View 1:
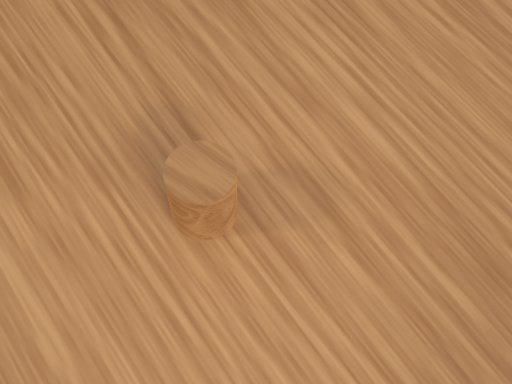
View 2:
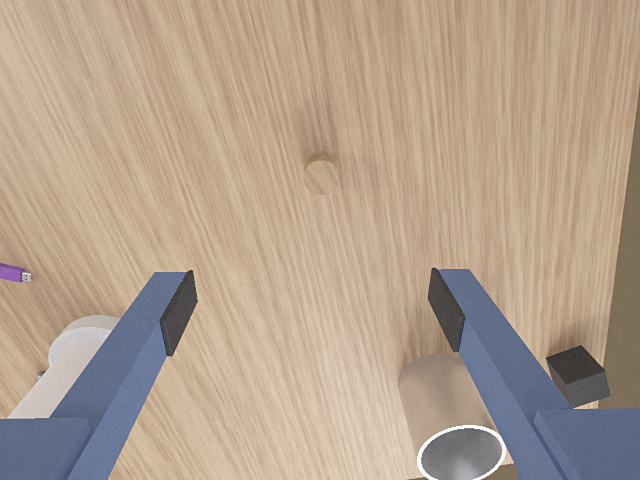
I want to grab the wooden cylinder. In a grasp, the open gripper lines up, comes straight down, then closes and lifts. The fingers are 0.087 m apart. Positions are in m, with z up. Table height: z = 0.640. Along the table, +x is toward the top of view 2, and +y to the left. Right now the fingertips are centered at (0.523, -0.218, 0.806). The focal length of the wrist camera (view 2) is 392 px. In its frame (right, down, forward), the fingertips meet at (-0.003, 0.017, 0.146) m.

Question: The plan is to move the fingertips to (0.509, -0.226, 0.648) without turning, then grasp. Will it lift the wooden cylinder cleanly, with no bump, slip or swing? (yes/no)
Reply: no

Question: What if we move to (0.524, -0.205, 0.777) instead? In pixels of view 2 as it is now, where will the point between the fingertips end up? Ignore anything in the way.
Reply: (283, 248)

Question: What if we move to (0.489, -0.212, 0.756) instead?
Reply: (302, 290)

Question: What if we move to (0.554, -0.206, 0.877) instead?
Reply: (245, 347)

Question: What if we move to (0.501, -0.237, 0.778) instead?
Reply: (354, 293)

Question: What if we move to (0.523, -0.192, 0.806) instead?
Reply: (243, 285)

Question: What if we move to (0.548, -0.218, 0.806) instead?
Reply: (312, 222)

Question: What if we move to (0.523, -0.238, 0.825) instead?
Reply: (374, 314)
